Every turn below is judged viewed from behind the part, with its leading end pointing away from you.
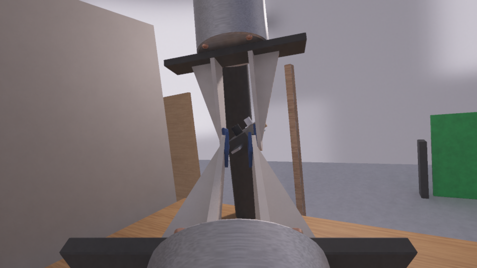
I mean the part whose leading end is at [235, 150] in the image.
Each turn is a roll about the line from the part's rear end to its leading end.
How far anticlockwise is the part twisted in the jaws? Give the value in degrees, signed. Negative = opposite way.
-26
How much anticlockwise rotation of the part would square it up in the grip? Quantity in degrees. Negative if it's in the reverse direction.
26
